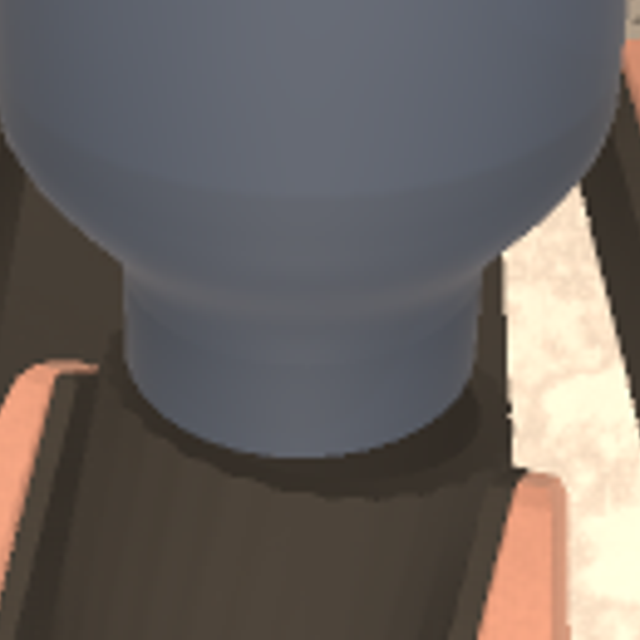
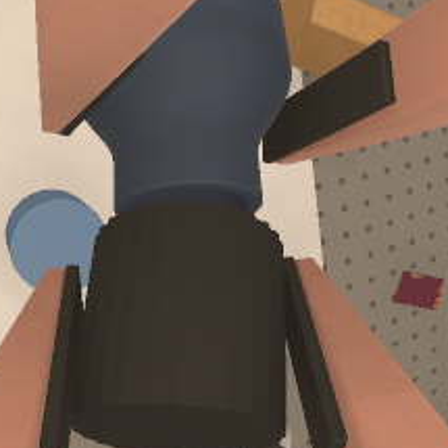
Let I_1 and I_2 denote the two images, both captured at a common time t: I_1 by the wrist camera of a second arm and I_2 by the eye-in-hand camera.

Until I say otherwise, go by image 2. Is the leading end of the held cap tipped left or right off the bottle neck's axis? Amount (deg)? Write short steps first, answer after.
Leading end at (188, 252)
30 mm back along its center line: (176, 422)
If it were straight, that would be at (196, 429)
The difference has a component of 18.4 px left
At about 6.66 px/mm, that's 18.4 / 6.66 = 2.8 mm
Its tail end leans asin(2.8 / 30) = 5° that way, so its leading end points right
So: Right, 5°

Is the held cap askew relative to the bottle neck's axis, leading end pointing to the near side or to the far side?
Far side

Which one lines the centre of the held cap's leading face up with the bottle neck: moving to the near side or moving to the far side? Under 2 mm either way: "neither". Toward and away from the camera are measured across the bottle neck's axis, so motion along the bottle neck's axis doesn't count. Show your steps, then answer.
Image 2: leading end at (188, 252), bottle neck at (188, 210)
Image 1: leading end at (311, 385), bottle neck at (300, 348)
Let g be the gap along the axis, d the offset away from image 2's camera, and s the offset to the right in image 2
s ≈ -0.3 mm
In image 2 it looks 7.1 mm out along the axis: 0.94 g + 0.34 d = 7.1
In image 1 it looks 3.0 mm out along the axis: 0.77 g - 0.59 d + 0.24 s = 3.0
Solving: g = 6.4 mm, d = 3.2 mm
So: Near side
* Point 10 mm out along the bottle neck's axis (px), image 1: (298, 443)
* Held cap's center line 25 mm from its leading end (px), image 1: (250, 623)
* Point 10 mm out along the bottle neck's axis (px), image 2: (191, 267)
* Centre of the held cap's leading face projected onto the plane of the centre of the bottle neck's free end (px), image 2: (187, 217)
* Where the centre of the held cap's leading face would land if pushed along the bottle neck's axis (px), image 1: (313, 323)

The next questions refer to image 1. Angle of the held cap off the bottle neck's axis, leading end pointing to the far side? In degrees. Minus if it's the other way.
11

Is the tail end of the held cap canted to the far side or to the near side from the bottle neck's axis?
Near side
